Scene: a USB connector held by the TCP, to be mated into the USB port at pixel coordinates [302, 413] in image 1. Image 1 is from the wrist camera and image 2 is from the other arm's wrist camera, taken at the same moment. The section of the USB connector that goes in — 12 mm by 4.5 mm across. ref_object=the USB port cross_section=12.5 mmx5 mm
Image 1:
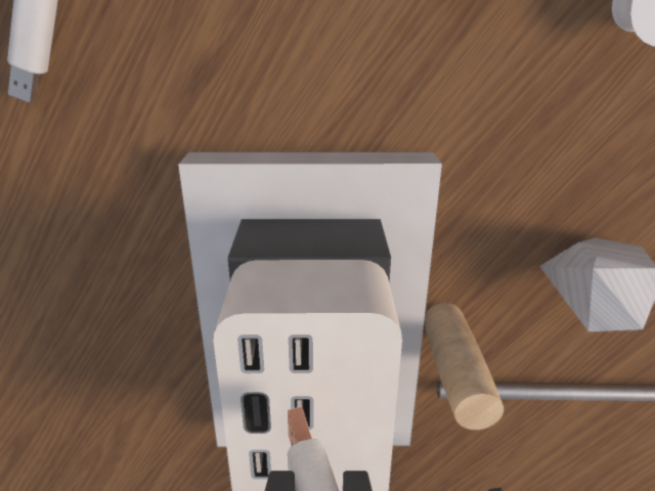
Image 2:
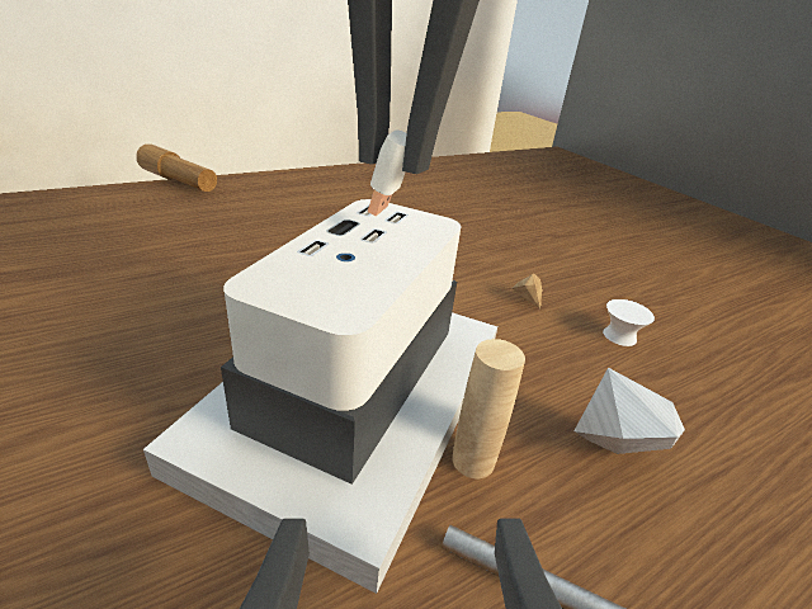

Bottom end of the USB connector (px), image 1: [294, 421]
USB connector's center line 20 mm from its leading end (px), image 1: [312, 480]
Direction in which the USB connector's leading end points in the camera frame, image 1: [-0.28, -0.52, 0.81]
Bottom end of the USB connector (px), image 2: [377, 209]
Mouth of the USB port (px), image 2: [373, 235]
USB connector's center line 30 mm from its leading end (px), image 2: [397, 147]
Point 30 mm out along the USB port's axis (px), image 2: [377, 167]
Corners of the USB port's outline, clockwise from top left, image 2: [361, 239], [374, 229], [384, 232], [372, 242]
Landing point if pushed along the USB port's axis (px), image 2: [376, 229]
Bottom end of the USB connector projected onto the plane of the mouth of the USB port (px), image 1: [296, 397]
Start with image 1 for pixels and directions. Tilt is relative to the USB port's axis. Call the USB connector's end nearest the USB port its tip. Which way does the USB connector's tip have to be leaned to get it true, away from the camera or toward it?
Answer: Away
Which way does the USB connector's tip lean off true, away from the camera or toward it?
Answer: Toward
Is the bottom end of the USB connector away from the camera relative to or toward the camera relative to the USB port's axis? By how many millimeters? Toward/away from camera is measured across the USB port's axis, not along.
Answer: Toward, 6.5 mm
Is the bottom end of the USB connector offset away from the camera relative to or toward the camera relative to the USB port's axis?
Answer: Toward
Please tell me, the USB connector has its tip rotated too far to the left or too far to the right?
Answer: Too far to the left.
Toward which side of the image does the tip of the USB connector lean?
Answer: Left
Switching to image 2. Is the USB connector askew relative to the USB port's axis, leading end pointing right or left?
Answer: Left
